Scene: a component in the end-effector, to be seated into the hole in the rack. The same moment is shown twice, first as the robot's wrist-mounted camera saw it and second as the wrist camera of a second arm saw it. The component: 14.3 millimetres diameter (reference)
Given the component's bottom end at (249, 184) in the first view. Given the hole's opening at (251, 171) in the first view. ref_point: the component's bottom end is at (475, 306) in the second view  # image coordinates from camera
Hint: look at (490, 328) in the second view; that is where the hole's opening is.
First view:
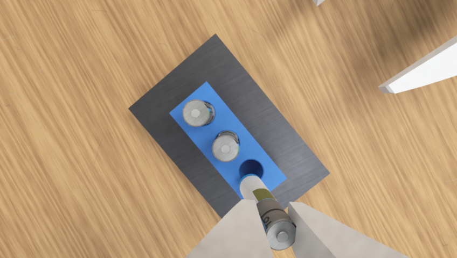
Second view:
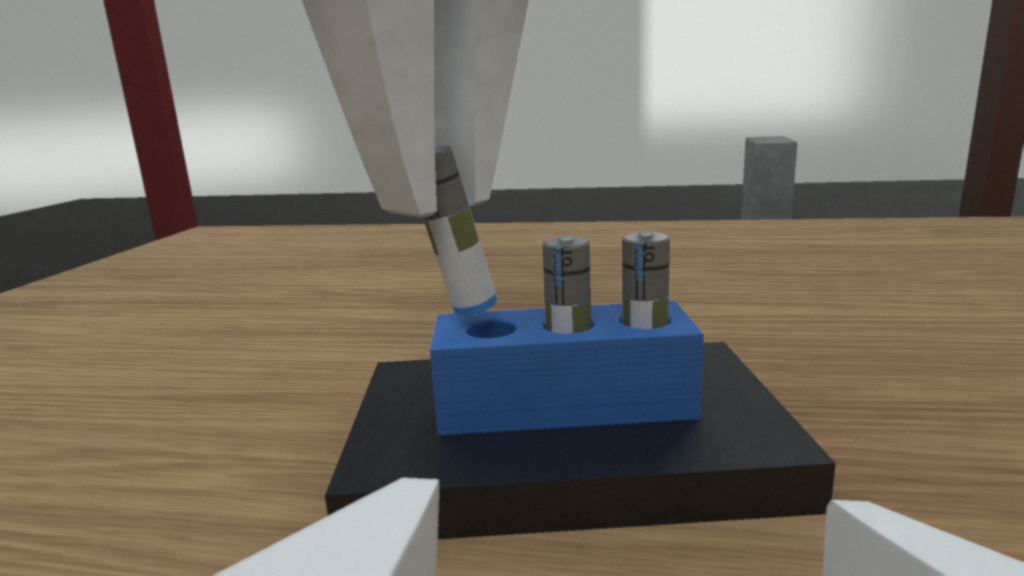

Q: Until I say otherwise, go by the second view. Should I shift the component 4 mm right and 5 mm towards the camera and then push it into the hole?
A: No. Tilt the component's rear end 13° right and 4° away from the camera, pivoting on its tip. Then make that move, and slide it straight in.
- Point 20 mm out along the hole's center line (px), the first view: (253, 180)
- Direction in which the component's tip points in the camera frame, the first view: [-0.17, -0.18, 0.97]
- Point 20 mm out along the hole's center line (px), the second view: (487, 266)
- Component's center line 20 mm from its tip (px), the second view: (457, 248)
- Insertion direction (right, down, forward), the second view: [0.05, 0.95, 0.30]
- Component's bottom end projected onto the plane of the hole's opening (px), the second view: (477, 323)
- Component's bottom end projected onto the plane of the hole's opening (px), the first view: (249, 181)
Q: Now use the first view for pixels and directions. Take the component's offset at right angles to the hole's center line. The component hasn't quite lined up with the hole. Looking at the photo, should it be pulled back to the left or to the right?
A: It should be pulled back to the right.
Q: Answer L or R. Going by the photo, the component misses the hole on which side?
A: L
